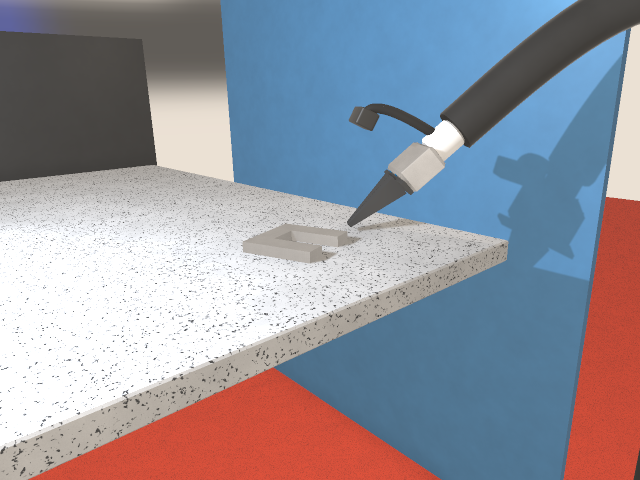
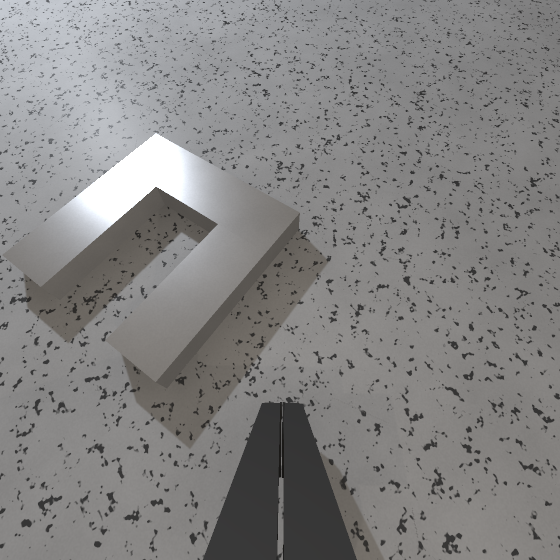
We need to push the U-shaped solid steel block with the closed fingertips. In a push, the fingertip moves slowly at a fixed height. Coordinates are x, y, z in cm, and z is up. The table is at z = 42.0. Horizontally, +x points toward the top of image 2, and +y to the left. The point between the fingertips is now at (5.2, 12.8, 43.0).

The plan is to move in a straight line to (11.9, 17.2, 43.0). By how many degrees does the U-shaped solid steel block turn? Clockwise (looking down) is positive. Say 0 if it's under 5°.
0

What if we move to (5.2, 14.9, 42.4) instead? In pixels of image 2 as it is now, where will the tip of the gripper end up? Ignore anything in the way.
(229, 409)

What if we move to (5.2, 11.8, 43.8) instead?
(309, 405)

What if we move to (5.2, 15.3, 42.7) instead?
(216, 408)
